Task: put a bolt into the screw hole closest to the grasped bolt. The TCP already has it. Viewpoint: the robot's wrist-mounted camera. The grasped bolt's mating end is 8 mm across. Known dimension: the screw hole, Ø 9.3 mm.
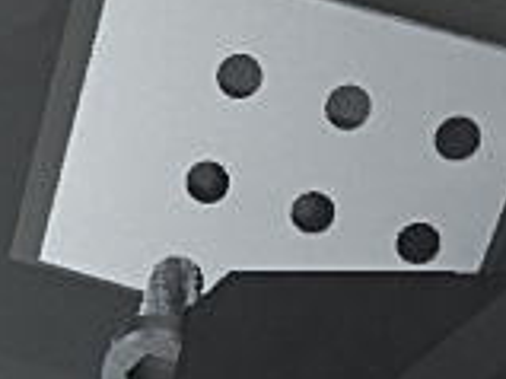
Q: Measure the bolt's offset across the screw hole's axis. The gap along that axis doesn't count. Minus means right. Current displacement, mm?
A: 1.7 mm
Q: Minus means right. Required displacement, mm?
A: -1.7 mm
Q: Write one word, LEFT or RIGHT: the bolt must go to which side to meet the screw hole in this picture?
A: RIGHT
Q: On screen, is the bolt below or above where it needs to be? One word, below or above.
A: above
